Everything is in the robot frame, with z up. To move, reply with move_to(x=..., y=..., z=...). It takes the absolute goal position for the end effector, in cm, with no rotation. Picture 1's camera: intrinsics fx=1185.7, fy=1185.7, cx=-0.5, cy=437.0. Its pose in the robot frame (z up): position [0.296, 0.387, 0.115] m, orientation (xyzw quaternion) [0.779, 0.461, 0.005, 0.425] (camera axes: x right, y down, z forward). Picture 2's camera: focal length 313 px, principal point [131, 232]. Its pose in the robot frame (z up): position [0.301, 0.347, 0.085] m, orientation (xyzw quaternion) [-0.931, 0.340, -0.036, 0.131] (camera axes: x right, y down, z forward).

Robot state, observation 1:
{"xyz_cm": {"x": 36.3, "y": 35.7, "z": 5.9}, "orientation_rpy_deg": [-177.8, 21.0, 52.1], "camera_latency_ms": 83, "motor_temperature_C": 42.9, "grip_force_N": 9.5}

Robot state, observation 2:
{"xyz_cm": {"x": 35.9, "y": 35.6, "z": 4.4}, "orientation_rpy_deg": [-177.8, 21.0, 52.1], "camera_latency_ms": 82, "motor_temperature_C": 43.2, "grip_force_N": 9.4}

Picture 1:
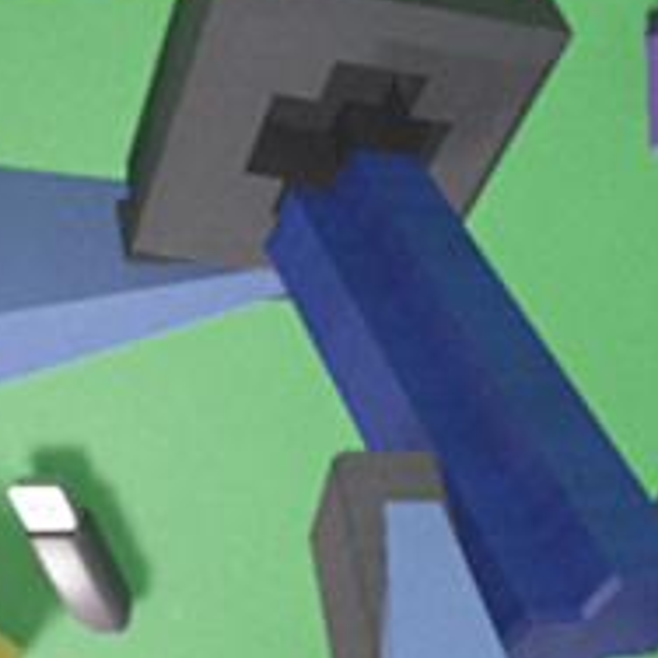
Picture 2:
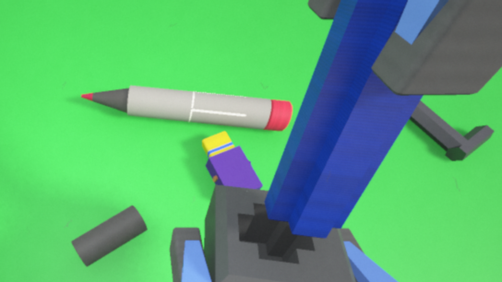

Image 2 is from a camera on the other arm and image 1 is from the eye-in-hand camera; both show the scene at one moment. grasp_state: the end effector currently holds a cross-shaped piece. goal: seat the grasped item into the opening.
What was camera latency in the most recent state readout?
82 ms
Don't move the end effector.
move_to(x=35.9, y=35.6, z=4.4)
